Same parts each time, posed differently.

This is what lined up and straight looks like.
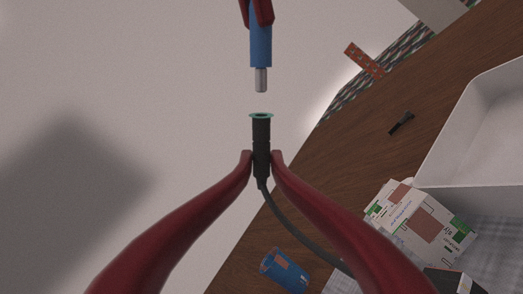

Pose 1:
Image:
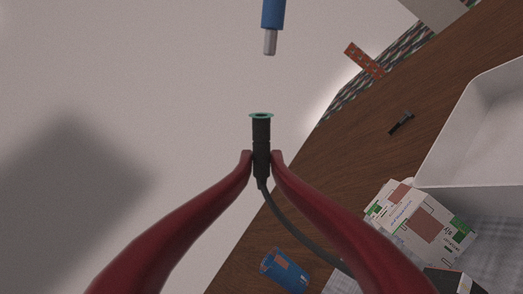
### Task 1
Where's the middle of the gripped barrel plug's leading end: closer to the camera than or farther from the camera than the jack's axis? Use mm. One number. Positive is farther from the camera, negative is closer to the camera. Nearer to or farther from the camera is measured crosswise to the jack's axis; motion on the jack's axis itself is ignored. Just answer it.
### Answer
-0.3
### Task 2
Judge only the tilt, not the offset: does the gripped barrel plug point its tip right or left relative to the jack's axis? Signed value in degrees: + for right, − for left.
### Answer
-6
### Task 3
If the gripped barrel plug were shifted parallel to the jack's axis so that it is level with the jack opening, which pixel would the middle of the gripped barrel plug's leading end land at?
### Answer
(268, 115)
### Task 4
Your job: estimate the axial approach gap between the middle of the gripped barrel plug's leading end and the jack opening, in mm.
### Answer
26.4

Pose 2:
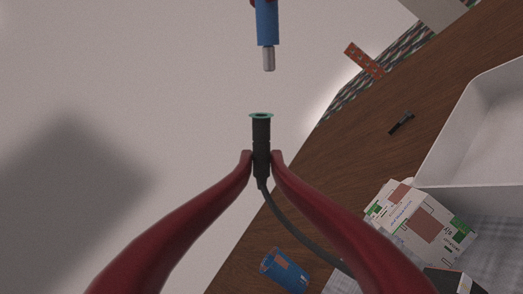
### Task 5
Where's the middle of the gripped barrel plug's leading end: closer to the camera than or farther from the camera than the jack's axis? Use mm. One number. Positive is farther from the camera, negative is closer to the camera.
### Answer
1.8
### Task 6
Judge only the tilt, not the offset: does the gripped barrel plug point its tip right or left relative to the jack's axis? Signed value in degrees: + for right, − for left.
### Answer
3
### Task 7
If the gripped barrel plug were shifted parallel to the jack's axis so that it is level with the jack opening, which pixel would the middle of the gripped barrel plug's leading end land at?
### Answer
(269, 114)
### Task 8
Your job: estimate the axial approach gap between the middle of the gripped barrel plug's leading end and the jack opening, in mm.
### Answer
19.7

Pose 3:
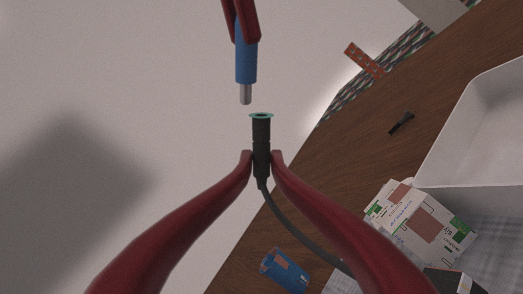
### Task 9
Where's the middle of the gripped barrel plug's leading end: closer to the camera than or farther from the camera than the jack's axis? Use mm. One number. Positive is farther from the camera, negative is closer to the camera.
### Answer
3.1
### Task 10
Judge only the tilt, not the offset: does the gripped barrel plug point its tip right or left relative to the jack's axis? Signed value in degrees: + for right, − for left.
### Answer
-3
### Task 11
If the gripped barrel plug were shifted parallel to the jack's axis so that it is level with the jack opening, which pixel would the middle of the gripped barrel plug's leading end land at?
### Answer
(245, 113)
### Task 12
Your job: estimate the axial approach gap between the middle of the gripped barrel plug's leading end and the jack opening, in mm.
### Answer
5.0

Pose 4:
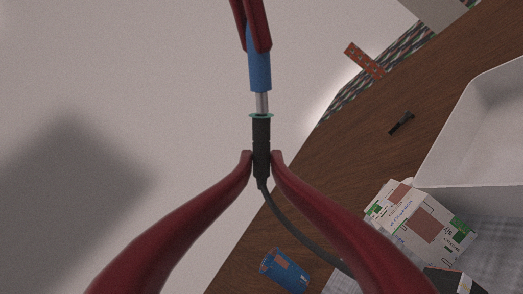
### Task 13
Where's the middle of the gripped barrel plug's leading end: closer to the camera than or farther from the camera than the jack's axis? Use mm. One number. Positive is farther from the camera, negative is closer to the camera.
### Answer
-1.7
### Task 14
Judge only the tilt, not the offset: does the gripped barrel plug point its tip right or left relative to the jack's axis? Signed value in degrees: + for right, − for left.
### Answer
4
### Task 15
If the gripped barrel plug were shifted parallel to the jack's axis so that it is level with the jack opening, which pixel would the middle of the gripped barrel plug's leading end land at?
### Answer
(262, 116)
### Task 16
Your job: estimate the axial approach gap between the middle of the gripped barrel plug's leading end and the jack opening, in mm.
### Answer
1.1

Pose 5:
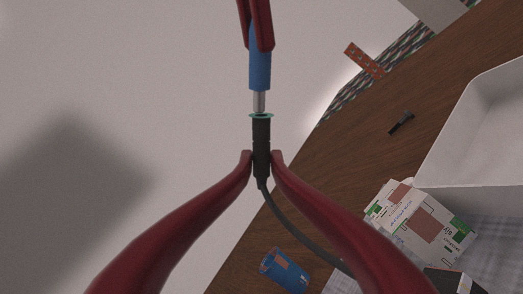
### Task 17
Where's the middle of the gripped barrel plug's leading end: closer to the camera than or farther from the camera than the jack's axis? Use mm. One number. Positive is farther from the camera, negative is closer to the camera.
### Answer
-1.0
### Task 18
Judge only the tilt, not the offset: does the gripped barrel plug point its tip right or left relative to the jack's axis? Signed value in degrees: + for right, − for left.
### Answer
-2
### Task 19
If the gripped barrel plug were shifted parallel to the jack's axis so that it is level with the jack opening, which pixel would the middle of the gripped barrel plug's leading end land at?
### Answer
(258, 115)
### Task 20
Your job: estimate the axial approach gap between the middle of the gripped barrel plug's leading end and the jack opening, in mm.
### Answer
1.7

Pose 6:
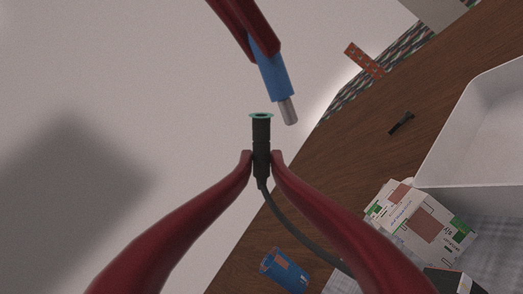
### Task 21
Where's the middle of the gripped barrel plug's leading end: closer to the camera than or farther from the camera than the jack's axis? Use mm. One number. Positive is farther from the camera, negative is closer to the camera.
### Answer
-18.9
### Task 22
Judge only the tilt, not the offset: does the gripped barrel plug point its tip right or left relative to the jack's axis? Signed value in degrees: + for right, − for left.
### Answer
21
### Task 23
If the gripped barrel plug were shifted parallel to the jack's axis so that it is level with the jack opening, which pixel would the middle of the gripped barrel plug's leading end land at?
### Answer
(292, 125)
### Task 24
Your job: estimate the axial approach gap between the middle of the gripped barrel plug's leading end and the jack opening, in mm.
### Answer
0.8

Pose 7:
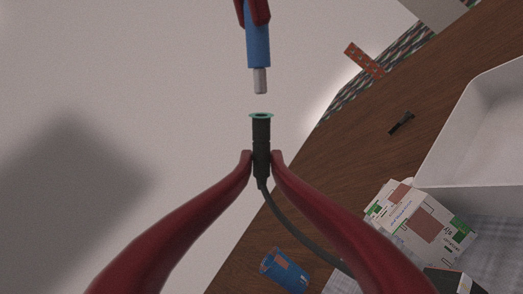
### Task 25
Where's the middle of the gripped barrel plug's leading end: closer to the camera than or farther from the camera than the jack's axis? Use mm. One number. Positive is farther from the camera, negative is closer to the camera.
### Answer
-8.5
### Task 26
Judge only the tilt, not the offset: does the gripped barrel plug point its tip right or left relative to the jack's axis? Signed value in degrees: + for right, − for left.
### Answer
3
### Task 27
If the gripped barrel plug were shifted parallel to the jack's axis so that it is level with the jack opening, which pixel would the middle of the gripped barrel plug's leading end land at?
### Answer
(261, 119)
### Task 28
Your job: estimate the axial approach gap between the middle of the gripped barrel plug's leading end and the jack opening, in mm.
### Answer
11.1
